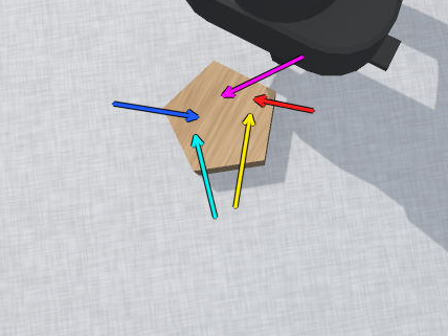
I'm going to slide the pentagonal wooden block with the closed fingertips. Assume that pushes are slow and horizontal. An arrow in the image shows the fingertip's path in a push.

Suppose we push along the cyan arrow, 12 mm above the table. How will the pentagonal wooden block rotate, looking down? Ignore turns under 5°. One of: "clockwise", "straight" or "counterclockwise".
clockwise

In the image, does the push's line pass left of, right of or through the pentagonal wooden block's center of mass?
Left of it

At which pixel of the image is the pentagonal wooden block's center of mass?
[223, 121]

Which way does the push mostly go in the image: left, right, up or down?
up

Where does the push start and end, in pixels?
From [215, 217] to [195, 136]
